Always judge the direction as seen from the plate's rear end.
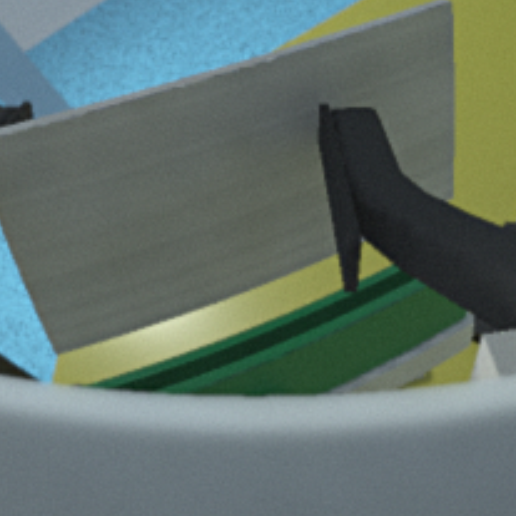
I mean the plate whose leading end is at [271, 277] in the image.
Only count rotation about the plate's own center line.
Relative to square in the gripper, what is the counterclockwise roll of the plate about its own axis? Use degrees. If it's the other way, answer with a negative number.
+25
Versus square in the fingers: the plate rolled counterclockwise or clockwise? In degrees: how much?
Counterclockwise, 25°
